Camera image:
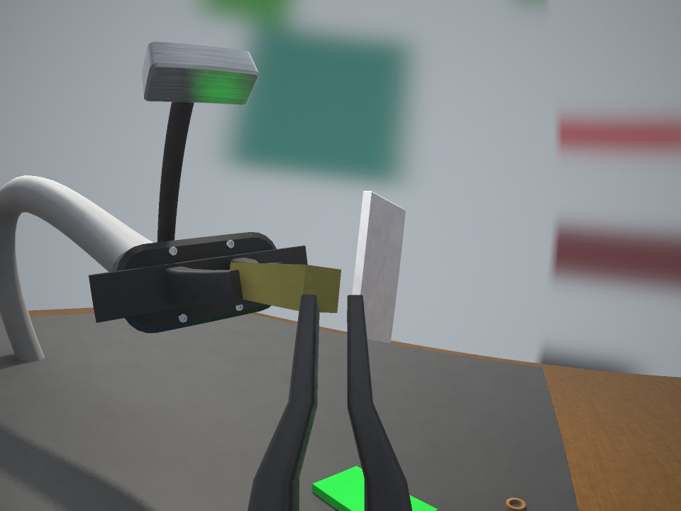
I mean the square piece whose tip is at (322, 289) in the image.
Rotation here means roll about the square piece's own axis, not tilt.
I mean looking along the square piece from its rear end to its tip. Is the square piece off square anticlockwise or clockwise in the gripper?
Anticlockwise
